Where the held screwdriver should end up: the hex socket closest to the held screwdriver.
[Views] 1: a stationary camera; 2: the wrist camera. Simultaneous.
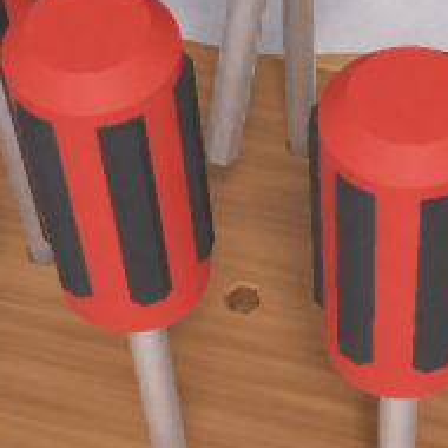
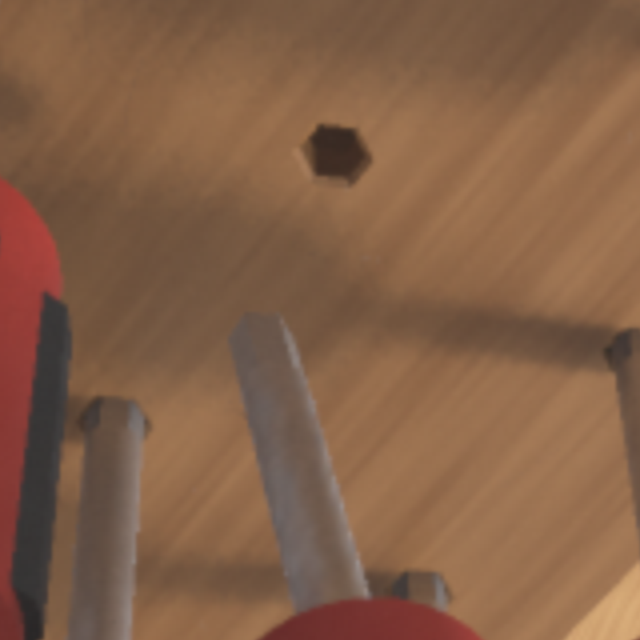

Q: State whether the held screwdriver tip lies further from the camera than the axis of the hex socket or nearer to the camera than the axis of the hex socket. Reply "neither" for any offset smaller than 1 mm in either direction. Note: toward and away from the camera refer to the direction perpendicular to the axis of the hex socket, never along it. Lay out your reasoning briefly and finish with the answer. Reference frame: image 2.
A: Image 2: tip at (260, 337), hex socket at (333, 155)
Image 1: tip at (221, 154), hex socket at (243, 297)
Let g be the gap along the axis, d the offset away from image 2's camera, and s the offset to the right in image 2
s ≈ -6.1 mm
In image 2 it looks 14.5 mm out along the axis: 0.49 g + 0.87 d + 0.02 s = 14.5
In image 1 it looks 22.3 mm out along the axis: 0.58 g - 0.16 d - 0.8 s = 22.3
Solving: g = 30.0 mm, d = -0.1 mm
=> neither
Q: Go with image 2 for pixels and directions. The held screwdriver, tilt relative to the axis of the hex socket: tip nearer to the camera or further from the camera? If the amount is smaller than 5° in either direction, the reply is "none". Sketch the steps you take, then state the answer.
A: If it were straight, the held screwdriver would be seen about 33° from end-on
It's seen about 25° from end-on
Its tail end leans 33 - 25 = 8° nearer to the camera, so its tip points further from the camera
=> Further
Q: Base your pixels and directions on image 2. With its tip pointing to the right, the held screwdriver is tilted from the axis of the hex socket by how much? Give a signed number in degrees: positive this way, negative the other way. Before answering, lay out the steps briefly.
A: Tip at (260, 337)
30 mm back along its center line: (307, 511)
If it were straight, that would be at (257, 562)
The difference has a component of 50.0 px to the right
At about 14.01 px/mm, that's 50.0 / 14.01 = 3.6 mm
Its tail end leans asin(3.6 / 30) = 7° that way, so its tip points to the left
=> -7
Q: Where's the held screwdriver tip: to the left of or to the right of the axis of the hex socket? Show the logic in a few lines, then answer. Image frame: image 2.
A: Tip at (260, 337), hex socket at (333, 155)
Gap along the axis ≈ 30.0 mm
Pushed straight in, it lands at (263, 150)
Its miss has a component of 70.4 px to the left
Scale that way ≈ 11.52 px/mm
Offset = 70.4 / 11.52 = 6.1 mm
=> Left
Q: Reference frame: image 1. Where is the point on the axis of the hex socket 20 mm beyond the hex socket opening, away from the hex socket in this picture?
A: (235, 224)
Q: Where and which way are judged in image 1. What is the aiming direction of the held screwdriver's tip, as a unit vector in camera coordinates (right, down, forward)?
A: [-0.17, 0.46, 0.87]
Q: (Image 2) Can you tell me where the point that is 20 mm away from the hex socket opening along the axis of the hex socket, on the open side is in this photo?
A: (335, 275)
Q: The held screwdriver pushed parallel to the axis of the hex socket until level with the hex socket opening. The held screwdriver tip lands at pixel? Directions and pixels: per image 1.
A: (233, 269)
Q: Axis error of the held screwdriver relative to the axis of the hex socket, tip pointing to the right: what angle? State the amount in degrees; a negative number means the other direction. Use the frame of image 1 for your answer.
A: -9
